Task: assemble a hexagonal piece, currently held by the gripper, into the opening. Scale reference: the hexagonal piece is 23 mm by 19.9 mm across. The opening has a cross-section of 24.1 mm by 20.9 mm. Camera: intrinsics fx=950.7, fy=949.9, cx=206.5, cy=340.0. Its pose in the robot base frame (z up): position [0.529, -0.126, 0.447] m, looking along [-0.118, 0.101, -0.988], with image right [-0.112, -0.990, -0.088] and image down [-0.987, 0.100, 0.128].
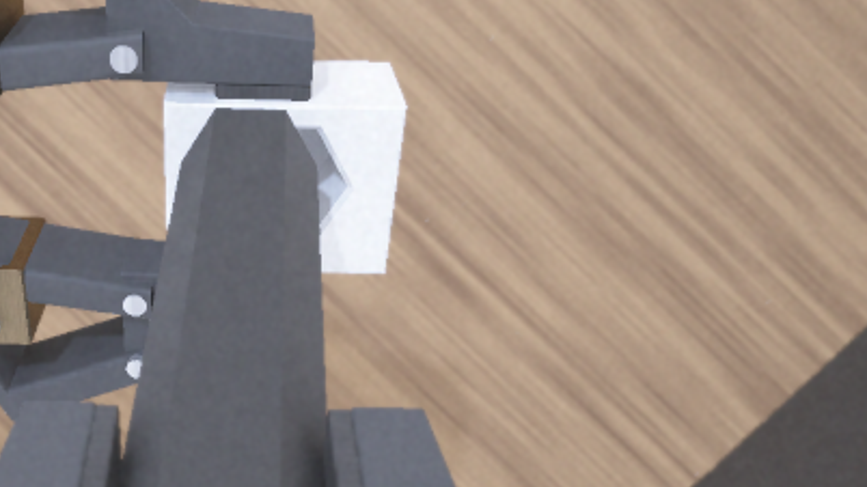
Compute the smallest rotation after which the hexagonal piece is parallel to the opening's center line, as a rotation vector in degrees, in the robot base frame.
[3, 3, 1]
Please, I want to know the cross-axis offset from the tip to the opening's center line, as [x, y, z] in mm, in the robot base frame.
[-5.6, -4.5, -2.9]
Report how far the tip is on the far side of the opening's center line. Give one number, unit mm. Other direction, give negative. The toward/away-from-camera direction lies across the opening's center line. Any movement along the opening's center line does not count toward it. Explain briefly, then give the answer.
Tip at (249, 162), opening at (278, 188)
Gap along the axis ≈ 2.2 mm
Pushed straight in, it lands at (248, 157)
Its miss has a component of 32.5 px nearer to the camera
Scale that way ≈ 5.33 px/mm
Offset = 32.5 / 5.33 = 6.1 mm
=> -6.1
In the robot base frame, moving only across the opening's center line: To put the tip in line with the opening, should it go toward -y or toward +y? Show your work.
Move to the right ≈ 4.8 mm, along [-0.05, -1.00, -0.03]
Move further from the camera ≈ 6.1 mm, along [-0.88, 0.06, -0.46]
y: 4.8 × -1.0 + 6.1 × 0.06 = -4.4 mm
=> -y
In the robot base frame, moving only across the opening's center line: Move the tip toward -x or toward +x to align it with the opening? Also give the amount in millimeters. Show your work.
Move to the right ≈ 4.8 mm, along [-0.05, -1.00, -0.03]
Move further from the camera ≈ 6.1 mm, along [-0.88, 0.06, -0.46]
x: 4.8 × -0.05 + 6.1 × -0.88 = -5.6 mm
=> -x, 5.6 mm
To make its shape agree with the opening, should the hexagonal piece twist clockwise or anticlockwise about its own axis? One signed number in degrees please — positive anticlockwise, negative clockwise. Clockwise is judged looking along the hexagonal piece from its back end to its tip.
0
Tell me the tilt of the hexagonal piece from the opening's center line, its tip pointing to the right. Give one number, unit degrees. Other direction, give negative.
3
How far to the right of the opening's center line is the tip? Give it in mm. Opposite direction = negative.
-4.8
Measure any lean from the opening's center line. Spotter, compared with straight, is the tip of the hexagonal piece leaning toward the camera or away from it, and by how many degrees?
Toward the camera, 3°
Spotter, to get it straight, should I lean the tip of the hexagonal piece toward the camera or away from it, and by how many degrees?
Away from the camera, 3°
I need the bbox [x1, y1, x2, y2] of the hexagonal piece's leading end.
[188, 109, 310, 212]
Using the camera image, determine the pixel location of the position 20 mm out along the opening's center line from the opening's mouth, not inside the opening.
(283, 244)
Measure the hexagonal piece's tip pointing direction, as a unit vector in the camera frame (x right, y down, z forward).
[0.07, -0.62, 0.78]
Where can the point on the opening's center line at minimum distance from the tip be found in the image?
(279, 193)
